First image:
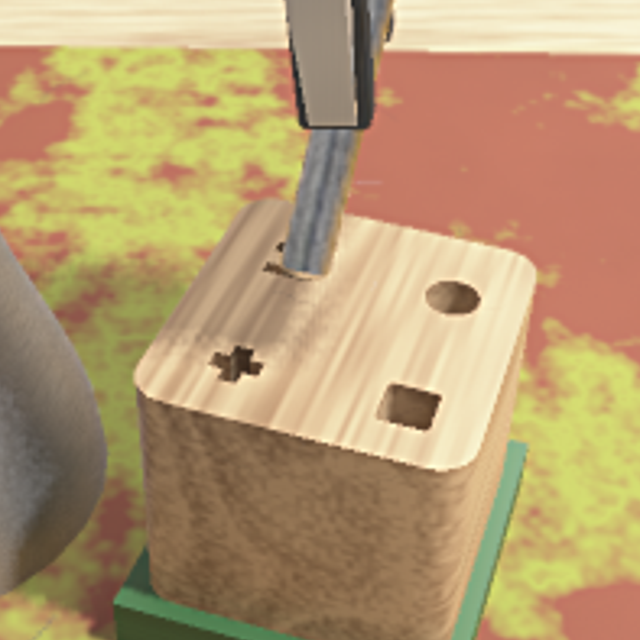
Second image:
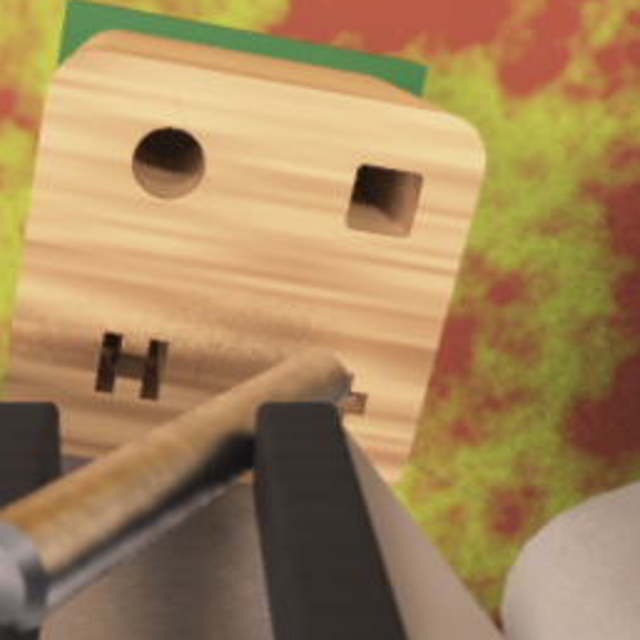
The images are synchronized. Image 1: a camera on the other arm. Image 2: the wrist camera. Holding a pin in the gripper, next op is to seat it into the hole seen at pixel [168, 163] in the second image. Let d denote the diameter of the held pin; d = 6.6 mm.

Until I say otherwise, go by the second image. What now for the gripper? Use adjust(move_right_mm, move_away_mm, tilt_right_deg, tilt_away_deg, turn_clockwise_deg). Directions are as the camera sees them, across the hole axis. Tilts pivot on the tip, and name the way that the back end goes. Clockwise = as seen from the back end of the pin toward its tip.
adjust(-9.1, -22.8, 26, 17, 0)
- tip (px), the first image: (303, 275)
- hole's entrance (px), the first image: (452, 297)
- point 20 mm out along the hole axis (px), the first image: (467, 182)
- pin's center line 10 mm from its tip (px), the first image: (320, 199)
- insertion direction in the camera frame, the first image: [-0.07, 0.76, 0.65]
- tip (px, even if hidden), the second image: (321, 379)
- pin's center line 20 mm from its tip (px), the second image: (234, 432)
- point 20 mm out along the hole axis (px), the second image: (170, 205)
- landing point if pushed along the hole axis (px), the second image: (302, 334)
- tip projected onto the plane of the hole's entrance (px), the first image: (301, 351)
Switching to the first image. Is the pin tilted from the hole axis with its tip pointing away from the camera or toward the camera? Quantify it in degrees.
29° toward
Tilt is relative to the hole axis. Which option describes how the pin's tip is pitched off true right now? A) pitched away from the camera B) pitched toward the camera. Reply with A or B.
B
